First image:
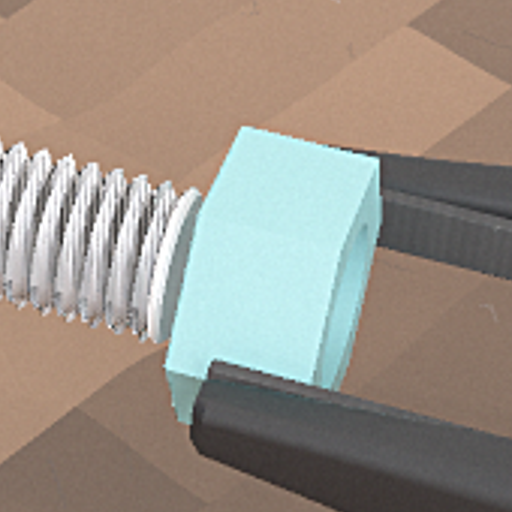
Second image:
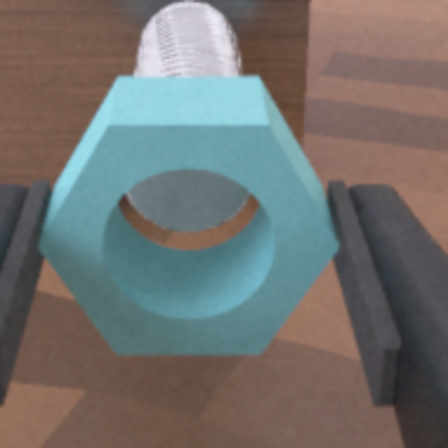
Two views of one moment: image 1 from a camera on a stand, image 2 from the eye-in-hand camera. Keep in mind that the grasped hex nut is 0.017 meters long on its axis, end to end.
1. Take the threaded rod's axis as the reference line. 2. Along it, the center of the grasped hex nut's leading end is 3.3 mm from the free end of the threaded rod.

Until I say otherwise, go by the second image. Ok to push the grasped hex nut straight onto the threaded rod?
Yes. It's lined up and straight, so guide it straight on.
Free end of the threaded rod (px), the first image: (182, 268)
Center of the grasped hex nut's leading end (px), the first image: (208, 273)
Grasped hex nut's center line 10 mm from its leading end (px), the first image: (288, 294)
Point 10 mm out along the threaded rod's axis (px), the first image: (262, 288)
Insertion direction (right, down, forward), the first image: [-0.94, -0.22, 0.27]
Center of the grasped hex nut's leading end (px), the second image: (188, 184)
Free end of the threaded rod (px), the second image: (188, 175)
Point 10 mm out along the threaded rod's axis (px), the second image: (188, 208)
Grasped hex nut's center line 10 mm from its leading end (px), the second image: (188, 218)
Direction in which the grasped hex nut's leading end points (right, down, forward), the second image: [0.00, -0.38, 0.93]
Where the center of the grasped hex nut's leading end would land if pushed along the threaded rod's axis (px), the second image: (188, 174)
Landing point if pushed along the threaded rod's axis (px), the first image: (182, 266)
